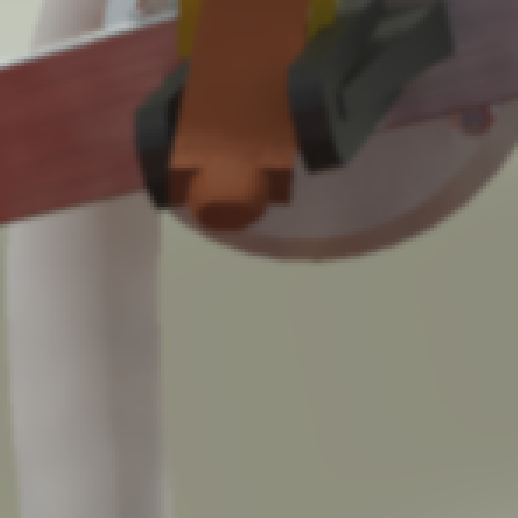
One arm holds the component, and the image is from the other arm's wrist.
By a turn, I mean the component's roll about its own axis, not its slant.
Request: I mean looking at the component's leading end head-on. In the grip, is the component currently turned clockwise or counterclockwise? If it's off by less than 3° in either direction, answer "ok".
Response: Clockwise
